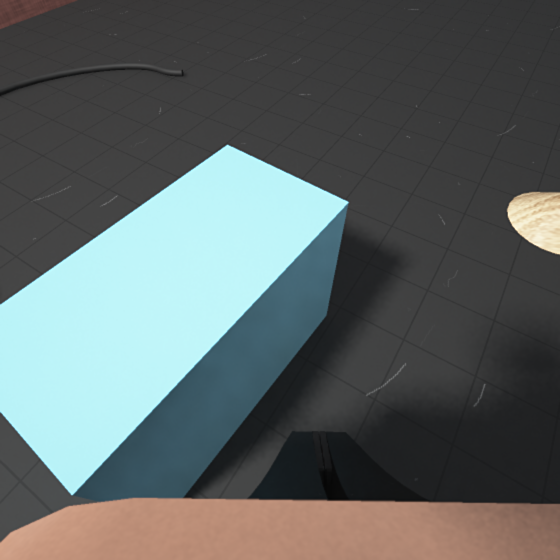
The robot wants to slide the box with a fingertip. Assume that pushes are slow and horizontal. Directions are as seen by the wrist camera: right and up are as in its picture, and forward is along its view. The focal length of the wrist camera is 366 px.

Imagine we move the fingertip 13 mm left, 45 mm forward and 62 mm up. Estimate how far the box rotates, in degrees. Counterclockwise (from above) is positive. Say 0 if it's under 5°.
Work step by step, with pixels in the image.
The push goes from (318, 446) to (274, 240).
In the image, it goes mostly up.
The center of mass is at (198, 325). Projected to the push's height, it's at (185, 291).
The push's line passes right of the center of mass.
Pushing up, right of the center of mass, turns it counterclockwise.
Answer: 19

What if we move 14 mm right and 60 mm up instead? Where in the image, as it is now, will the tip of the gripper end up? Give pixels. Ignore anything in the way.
(368, 229)

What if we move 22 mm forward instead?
(311, 416)
